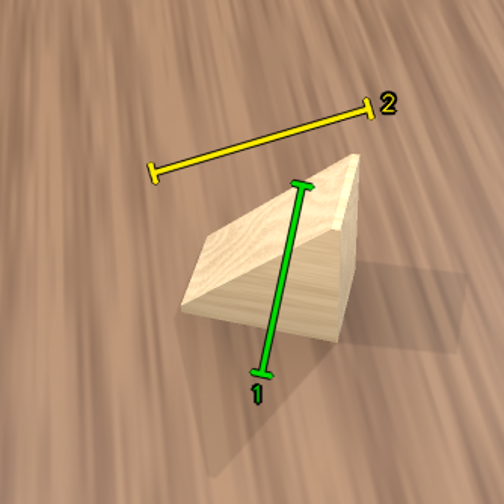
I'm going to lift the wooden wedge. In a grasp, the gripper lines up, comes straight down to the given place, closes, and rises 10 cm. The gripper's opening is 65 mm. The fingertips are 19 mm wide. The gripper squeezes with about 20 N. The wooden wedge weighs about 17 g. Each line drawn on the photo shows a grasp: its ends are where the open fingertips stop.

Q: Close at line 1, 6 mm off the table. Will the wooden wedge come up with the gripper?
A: Yes.
